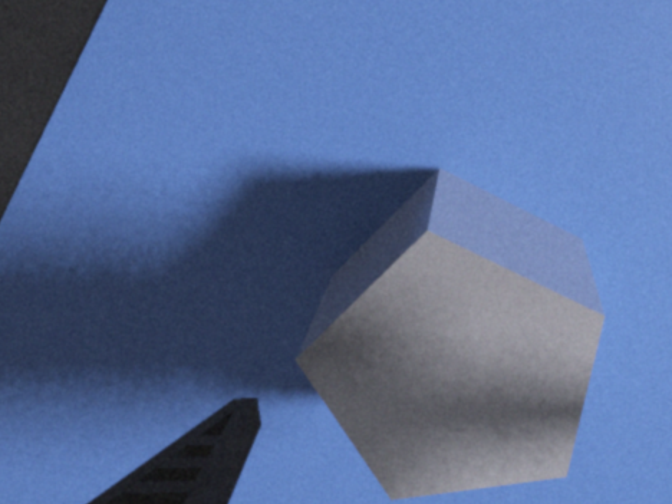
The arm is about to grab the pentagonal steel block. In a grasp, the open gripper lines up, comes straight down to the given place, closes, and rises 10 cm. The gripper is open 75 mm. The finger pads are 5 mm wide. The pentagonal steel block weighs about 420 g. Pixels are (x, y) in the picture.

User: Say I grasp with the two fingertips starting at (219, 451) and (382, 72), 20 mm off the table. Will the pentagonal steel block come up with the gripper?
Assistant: No.
